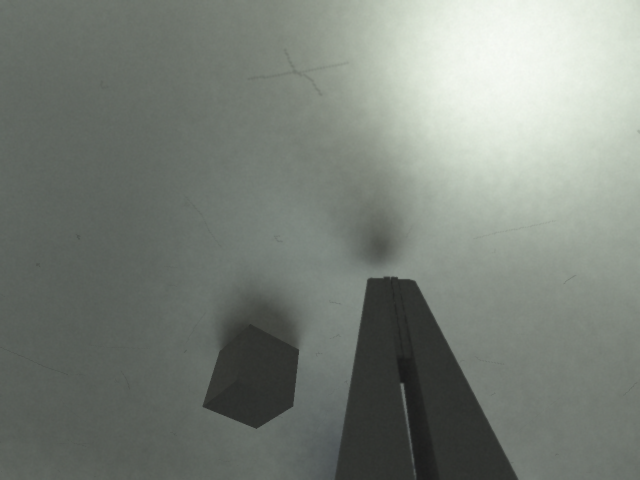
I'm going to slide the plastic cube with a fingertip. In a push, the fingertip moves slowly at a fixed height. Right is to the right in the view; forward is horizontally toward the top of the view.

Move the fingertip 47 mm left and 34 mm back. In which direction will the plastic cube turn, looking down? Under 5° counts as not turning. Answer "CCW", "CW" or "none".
CCW

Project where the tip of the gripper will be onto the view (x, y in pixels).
(234, 357)

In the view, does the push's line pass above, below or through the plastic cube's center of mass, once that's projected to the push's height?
Above it

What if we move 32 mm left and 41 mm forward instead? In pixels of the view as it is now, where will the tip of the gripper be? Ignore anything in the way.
(251, 142)

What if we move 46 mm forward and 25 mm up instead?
(445, 184)

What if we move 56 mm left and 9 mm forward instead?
(172, 257)

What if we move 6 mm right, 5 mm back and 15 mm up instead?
(415, 349)

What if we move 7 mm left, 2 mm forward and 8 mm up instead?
(363, 305)

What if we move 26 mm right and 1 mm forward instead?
(487, 290)
